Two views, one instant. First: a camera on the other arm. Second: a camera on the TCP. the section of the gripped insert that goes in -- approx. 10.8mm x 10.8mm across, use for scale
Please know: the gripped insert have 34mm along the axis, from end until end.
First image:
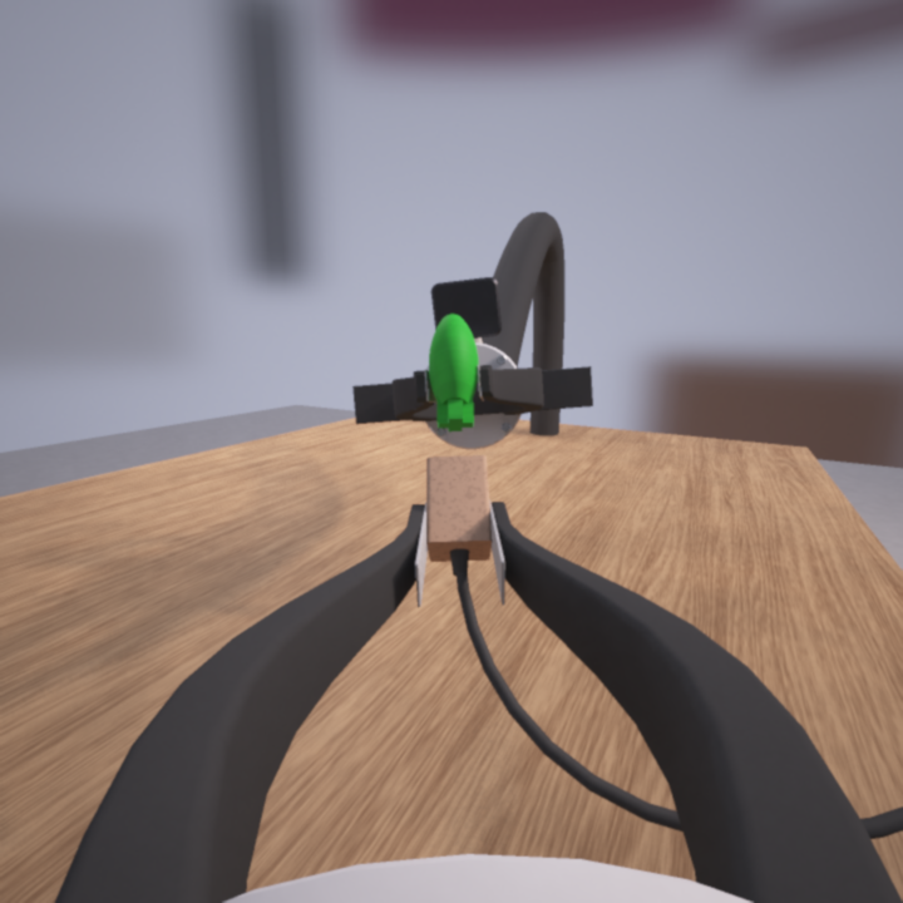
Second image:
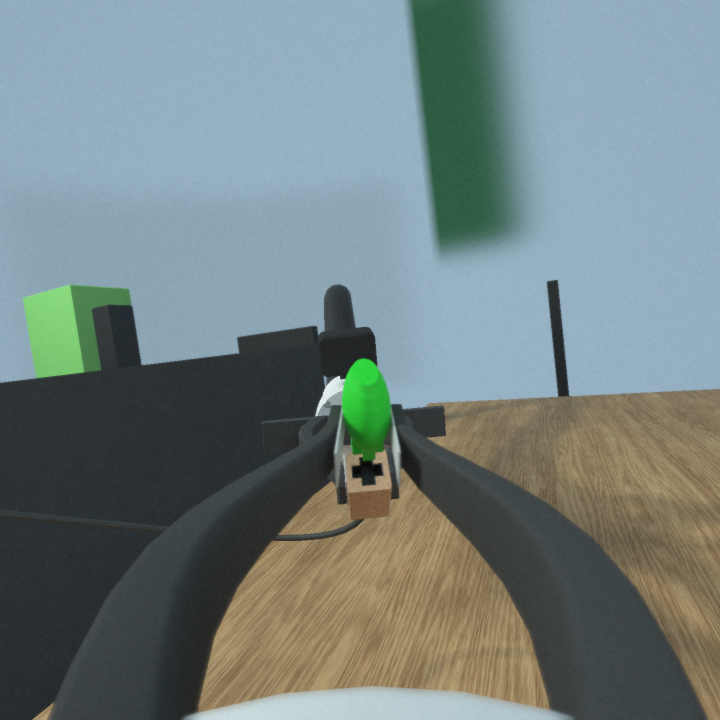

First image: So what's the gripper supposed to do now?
Tilt the gripped insert's back end 11° away from the viewer, pivoting on its leading end. Then push it straight in.
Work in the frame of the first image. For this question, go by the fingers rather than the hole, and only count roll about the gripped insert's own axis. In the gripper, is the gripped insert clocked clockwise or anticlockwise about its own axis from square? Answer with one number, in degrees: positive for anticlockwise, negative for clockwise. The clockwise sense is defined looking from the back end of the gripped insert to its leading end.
7
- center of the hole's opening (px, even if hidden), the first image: (457, 469)
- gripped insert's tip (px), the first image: (455, 425)
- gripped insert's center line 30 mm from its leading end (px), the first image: (452, 337)
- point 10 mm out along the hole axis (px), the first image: (456, 439)
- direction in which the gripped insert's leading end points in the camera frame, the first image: [0.03, 0.95, -0.32]
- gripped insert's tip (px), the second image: (367, 449)
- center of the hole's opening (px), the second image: (367, 470)
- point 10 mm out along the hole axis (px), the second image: (367, 456)
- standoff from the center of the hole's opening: 15 mm
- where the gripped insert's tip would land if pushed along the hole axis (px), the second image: (367, 470)
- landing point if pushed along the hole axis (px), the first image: (457, 469)
